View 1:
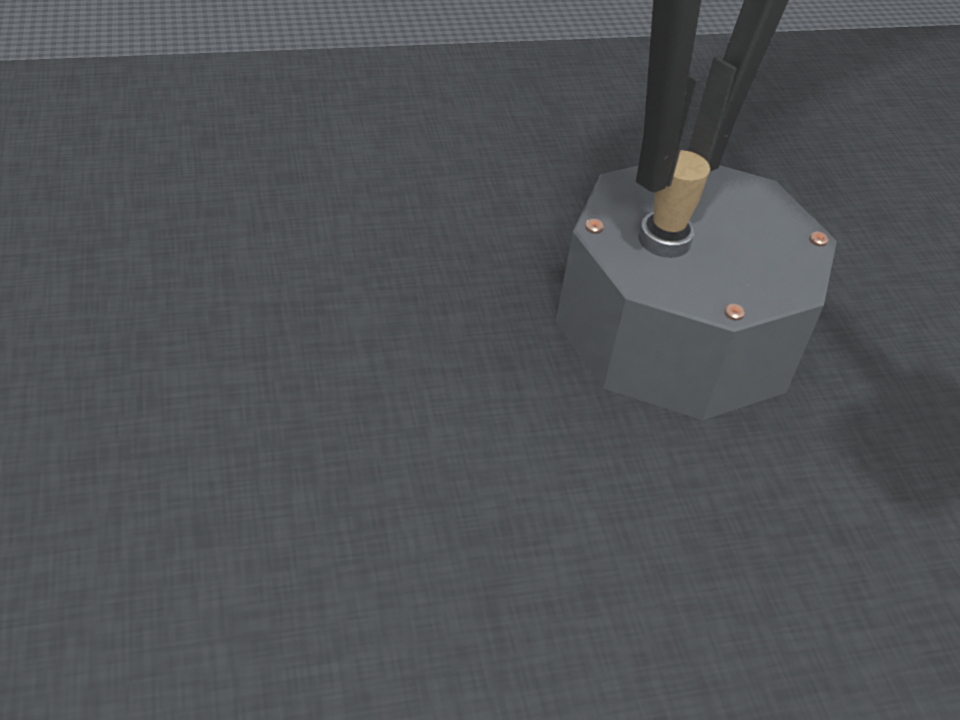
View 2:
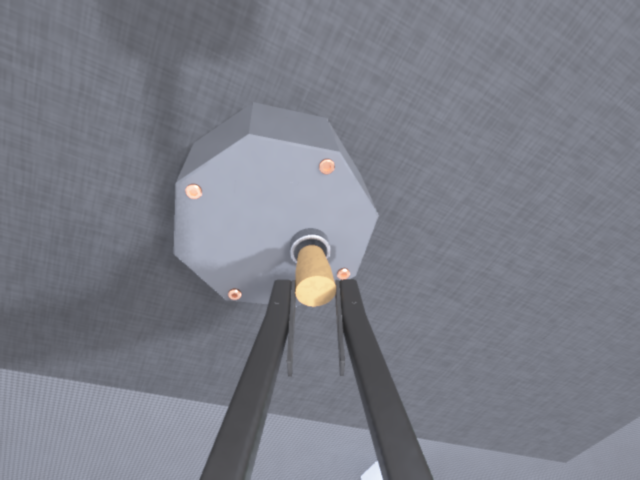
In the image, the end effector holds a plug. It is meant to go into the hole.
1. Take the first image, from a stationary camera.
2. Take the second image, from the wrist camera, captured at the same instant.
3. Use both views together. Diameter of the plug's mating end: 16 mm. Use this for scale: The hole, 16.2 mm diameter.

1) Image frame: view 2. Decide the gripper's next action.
It's lined up and straight, so push it straight in.
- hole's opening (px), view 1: (668, 226)
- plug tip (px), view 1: (669, 221)
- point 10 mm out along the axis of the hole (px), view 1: (674, 204)
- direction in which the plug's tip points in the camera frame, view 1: [-0.08, 0.69, 0.72]
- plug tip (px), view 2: (311, 255)
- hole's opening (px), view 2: (310, 252)
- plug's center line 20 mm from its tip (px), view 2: (315, 284)
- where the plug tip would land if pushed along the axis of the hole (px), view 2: (310, 252)
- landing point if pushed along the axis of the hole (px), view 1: (668, 226)
